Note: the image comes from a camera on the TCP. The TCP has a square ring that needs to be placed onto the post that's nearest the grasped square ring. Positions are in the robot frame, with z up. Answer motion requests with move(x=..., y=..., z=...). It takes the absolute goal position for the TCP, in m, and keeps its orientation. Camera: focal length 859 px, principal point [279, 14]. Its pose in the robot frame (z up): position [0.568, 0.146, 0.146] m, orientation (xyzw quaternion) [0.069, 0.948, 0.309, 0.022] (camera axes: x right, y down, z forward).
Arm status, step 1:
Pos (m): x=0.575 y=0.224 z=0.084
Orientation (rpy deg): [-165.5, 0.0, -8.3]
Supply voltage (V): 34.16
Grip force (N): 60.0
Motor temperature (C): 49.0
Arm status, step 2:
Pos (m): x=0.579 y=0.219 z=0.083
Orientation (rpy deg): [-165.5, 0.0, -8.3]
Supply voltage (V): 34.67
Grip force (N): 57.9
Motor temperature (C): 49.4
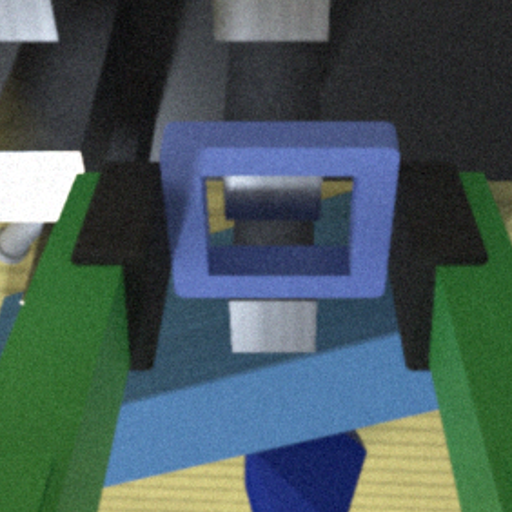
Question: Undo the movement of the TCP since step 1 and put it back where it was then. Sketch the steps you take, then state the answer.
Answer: Now at x=0.579 y=0.219 z=0.083
Move by x=-0.004 y=0.005 z=0.001
x: 0.579 - 0.004 = 0.575
y: 0.219 + 0.005 = 0.224
z: 0.083 + 0.001 = 0.084
Answer: move(x=0.575, y=0.224, z=0.084)
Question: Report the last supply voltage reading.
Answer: 34.67 V
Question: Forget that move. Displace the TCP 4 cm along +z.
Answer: move(x=0.579, y=0.219, z=0.123)
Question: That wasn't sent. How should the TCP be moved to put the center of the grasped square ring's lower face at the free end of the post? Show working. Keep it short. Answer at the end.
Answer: Now at x=0.579 y=0.219 z=0.083
Move by x=0.001 y=0.000 z=-0.002
x: 0.579 + 0.001 = 0.580
y: 0.219 + 0.000 = 0.219
z: 0.083 - 0.002 = 0.081
Answer: move(x=0.580, y=0.219, z=0.081)
